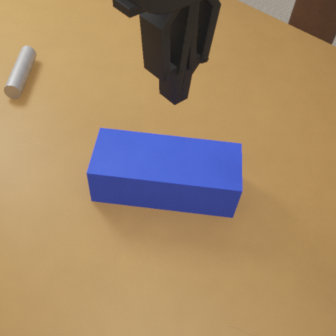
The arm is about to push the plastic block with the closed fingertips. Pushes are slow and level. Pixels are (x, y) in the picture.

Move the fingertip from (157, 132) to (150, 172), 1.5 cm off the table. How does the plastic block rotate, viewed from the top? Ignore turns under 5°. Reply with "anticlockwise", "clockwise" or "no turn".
anticlockwise
